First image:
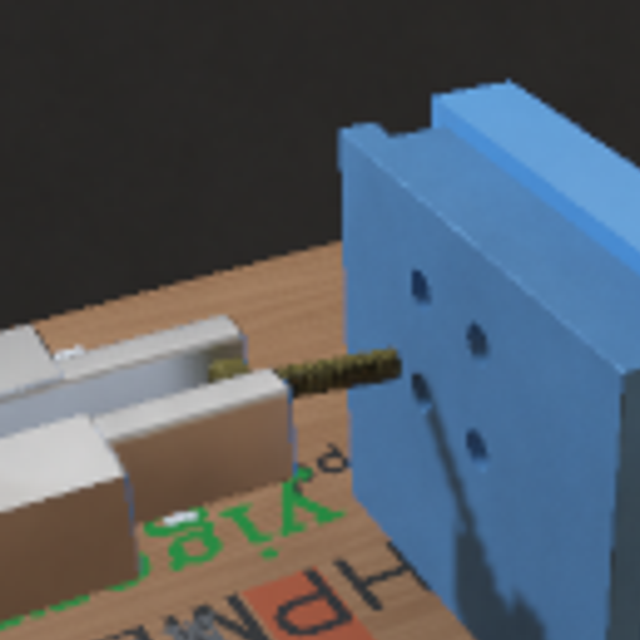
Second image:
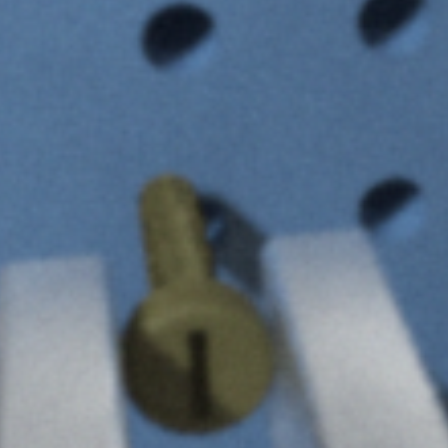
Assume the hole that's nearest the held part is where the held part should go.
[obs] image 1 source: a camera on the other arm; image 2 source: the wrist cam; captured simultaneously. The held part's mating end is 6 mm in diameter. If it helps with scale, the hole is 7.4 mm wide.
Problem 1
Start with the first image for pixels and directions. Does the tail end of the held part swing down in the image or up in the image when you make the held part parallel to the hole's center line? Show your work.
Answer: Tip at [394, 363]
20 mm back along its center line: [289, 382]
If it were straight, that would be at [289, 392]
The difference has a component of 9.8 px up in the image
At about 5.88 px/mm, that's 9.8 / 5.88 = 1.7 mm
Its tail end leans asin(1.7 / 20) = 5° that way, so its tip points down in the image
So: Down
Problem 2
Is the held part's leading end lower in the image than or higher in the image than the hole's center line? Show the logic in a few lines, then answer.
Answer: Tip at [394, 363], hole at [421, 392]
Gap along the axis ≈ 3.9 mm
Pushed straight in, it lands at [414, 358]
Its miss has a component of 34.7 px up in the image
Scale that way ≈ 5.67 px/mm
Offset = 34.7 / 5.67 = 6.1 mm
So: Higher
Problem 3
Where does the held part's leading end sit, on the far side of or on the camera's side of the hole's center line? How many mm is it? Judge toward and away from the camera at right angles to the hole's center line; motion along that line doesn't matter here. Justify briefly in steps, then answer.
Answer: The first image: tip at [394, 363], hole at [421, 392]
The second image: tip at [168, 200], hole at [192, 230]
Let g be the gap along the axis, d the offset away from the first image's camera, and s the offset downward in the first image
s ≈ -6.1 mm
In the first image it looks 3.1 mm out along the axis: 0.92 g + 0.38 d = 3.1
In the second image it looks -1.7 mm across the axis (right is positive): -0.88 d + 0.47 s = -1.7
Solving: g = 3.9 mm, d = -1.3 mm
So: Camera's side, 1.3 mm
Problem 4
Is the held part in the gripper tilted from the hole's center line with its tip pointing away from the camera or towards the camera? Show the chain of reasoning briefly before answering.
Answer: If it were straight, the held part would be seen about 68° from end-on
It's seen about 65° from end-on
Its tail end leans 68 - 65 = 3° towards the camera, so its tip points away from the camera
So: Away
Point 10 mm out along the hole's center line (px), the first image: [369, 407]
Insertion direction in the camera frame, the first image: [0.82, -0.28, 0.50]
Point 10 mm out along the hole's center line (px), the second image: [203, 283]
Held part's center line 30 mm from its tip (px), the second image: [196, 356]
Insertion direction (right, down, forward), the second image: [-0.03, -0.43, 0.90]
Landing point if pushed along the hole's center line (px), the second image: [164, 182]
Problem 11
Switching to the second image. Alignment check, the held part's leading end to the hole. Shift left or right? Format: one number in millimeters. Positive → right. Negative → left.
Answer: +1.8
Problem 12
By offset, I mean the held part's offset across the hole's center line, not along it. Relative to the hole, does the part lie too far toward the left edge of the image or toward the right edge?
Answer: It lies too far toward the left edge.
